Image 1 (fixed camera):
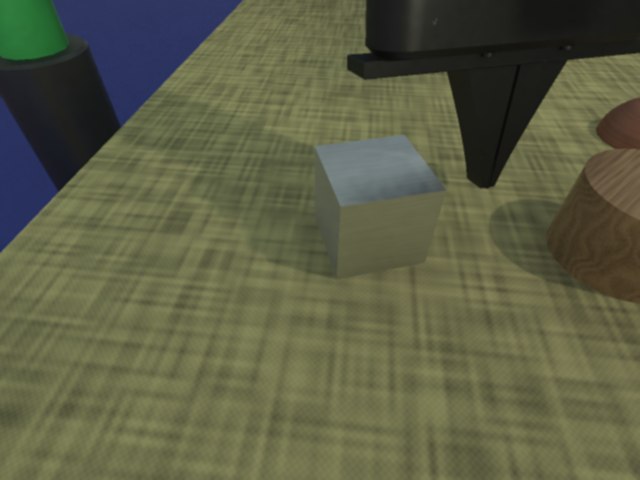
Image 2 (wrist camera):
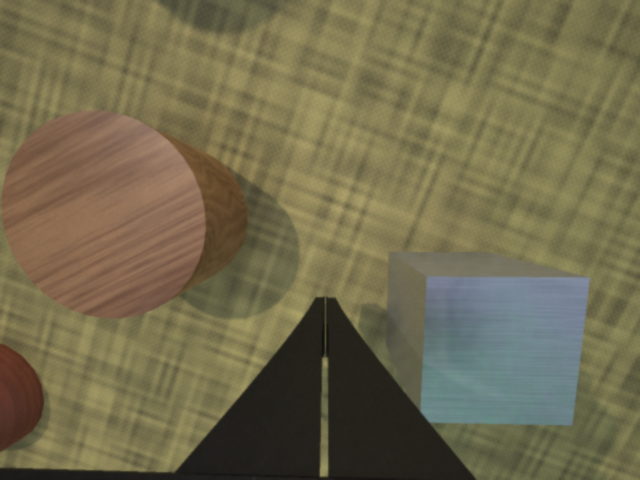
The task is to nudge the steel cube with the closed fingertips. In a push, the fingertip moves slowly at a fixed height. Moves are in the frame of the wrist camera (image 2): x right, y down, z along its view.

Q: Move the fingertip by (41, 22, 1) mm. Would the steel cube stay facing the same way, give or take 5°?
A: No

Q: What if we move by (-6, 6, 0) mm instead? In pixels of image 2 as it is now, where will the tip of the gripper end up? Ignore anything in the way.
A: (307, 327)
